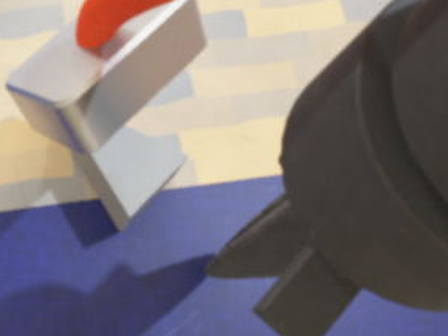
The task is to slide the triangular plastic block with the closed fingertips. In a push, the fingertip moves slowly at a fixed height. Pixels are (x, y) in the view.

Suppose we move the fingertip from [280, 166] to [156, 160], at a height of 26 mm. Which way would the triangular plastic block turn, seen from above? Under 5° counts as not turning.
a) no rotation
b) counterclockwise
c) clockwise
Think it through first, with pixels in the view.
In the view, it goes mostly left.
The center of mass is at [118, 164]. Projected to the push's height, it's at [121, 156].
The push's line passes through the center of mass.
Pushing left, through the center of mass, slides it with almost no turn.
Answer: a
